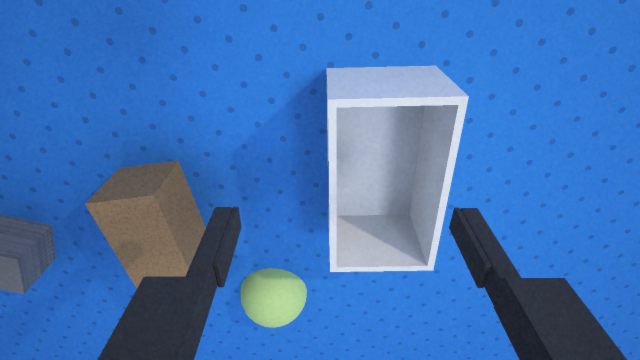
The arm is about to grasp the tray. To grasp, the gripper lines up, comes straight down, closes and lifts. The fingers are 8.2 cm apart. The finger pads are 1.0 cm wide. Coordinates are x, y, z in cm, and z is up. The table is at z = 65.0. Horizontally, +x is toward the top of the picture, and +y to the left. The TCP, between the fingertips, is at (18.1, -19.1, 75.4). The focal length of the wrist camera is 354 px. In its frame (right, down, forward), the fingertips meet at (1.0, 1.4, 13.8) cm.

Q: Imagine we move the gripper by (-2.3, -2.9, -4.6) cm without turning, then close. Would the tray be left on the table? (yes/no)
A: yes

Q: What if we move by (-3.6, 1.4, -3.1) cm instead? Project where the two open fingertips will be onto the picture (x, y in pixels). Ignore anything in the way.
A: (232, 234) and (390, 234)

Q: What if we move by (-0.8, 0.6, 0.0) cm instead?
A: (226, 231) and (431, 232)

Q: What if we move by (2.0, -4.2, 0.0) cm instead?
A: (351, 172) and (579, 172)

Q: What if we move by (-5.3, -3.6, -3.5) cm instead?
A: (328, 253) and (477, 254)
